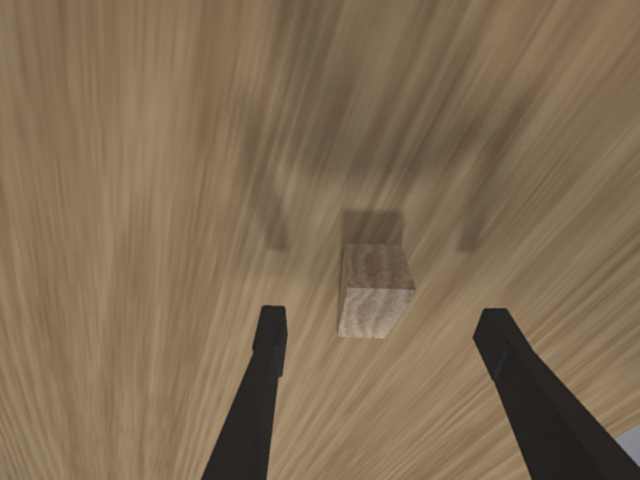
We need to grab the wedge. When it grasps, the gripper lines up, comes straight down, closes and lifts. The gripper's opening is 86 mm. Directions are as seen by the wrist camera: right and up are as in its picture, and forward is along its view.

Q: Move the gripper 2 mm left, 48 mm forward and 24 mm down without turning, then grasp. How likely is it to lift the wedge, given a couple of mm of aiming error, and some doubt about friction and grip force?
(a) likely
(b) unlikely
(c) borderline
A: b

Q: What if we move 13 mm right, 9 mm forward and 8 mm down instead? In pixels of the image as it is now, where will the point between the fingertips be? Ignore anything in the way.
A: [405, 334]
